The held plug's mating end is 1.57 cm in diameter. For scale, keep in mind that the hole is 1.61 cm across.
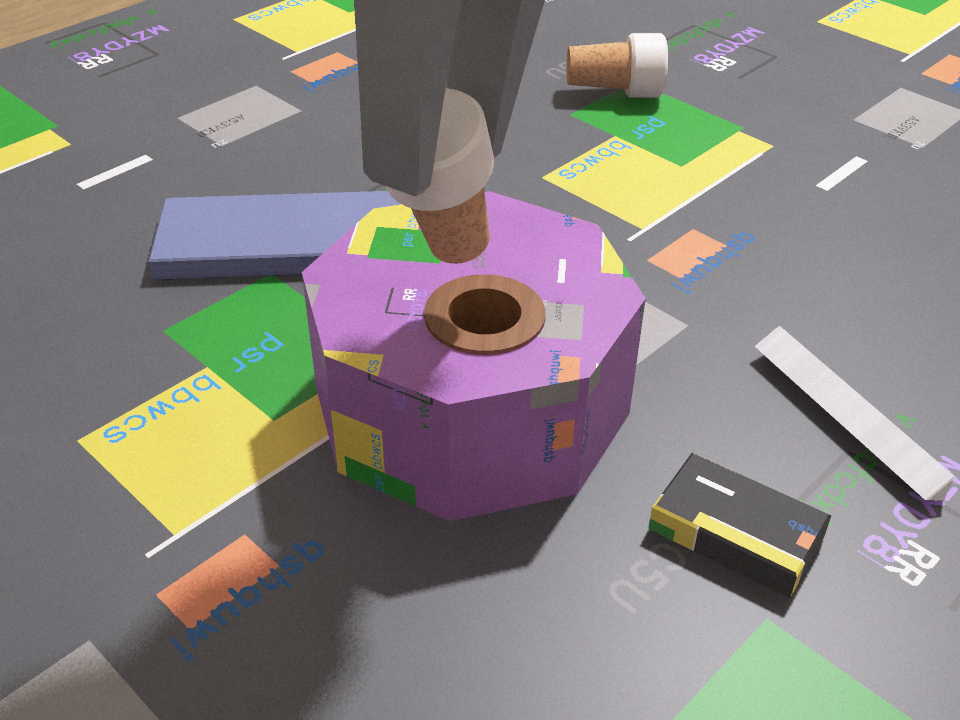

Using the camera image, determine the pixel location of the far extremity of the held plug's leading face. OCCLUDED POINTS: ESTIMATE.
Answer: (458,216)
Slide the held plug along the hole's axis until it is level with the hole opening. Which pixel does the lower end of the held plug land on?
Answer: (459,302)
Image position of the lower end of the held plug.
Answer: (459,239)
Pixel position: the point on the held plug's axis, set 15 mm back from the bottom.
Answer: (445,191)
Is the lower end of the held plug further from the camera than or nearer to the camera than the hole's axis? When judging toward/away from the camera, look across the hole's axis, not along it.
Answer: further
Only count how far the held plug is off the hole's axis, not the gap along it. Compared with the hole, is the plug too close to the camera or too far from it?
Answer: Too far
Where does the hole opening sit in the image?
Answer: (484,310)
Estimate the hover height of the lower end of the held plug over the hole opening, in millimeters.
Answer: 17.0
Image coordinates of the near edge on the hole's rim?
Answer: (485,334)
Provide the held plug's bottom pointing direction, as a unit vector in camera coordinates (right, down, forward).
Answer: [0.17, 0.54, 0.82]
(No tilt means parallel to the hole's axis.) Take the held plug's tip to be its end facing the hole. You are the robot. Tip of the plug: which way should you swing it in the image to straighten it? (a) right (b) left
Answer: b
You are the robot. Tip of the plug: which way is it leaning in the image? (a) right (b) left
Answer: a
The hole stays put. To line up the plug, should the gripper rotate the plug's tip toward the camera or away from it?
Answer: Rotate the tip 15° toward the camera.
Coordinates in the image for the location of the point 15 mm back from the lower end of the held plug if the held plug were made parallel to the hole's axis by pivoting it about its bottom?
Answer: (459,178)
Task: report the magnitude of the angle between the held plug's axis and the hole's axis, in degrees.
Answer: 18
